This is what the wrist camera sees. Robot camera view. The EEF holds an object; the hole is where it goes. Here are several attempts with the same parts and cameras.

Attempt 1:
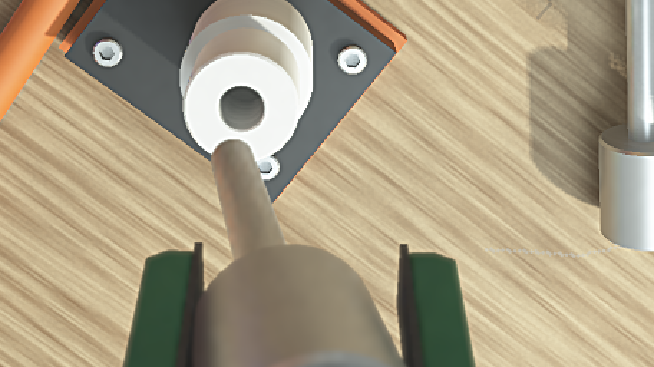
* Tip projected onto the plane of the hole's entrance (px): (243, 99)

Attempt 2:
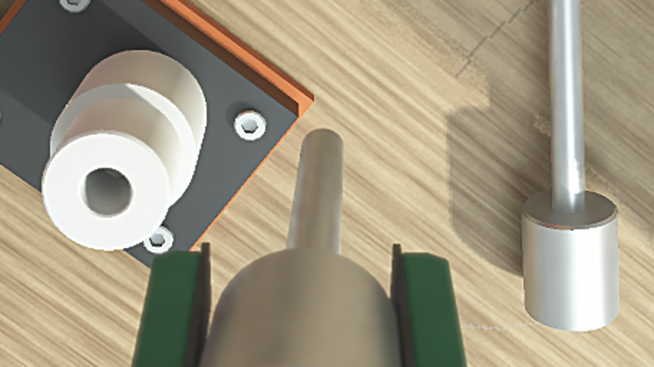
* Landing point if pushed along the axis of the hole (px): (322, 130)

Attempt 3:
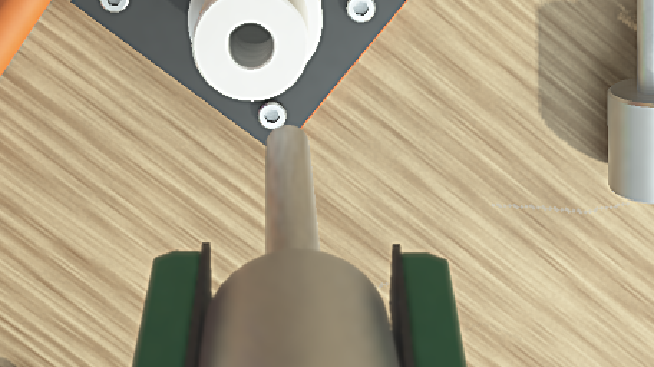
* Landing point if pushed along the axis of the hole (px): (290, 86)

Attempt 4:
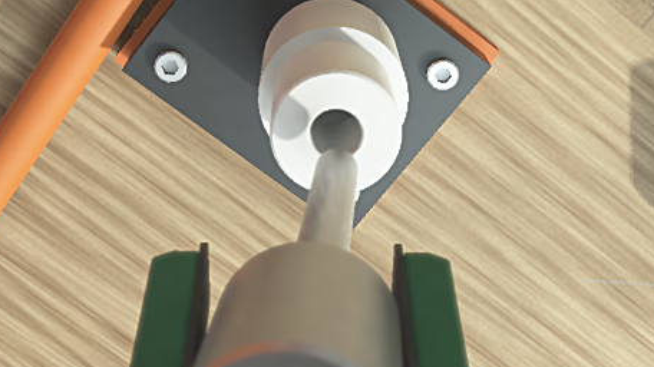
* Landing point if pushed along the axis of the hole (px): (335, 156)

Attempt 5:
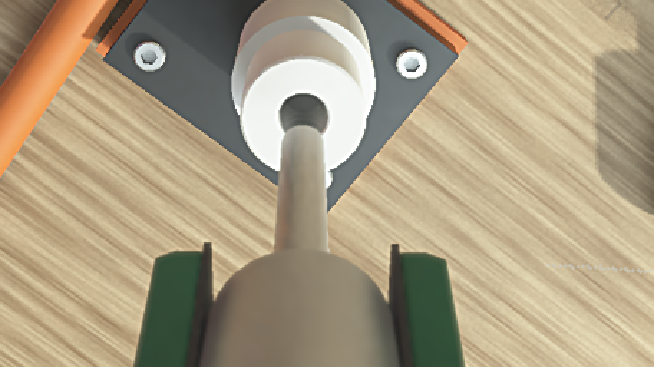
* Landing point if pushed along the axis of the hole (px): (302, 117)

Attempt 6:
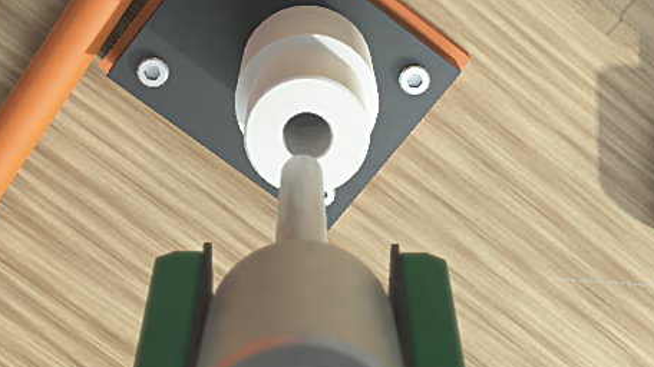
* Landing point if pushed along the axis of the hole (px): (302, 144)

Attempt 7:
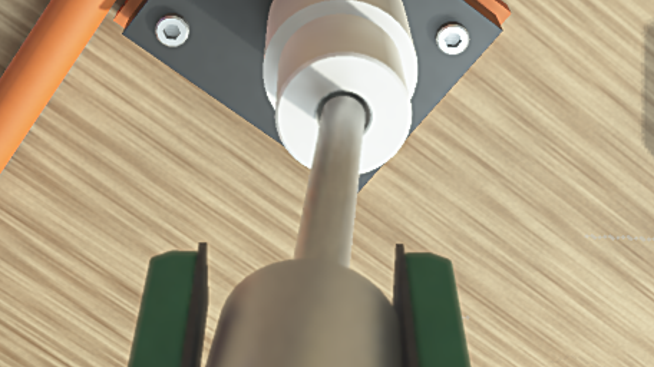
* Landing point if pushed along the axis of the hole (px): (343, 114)
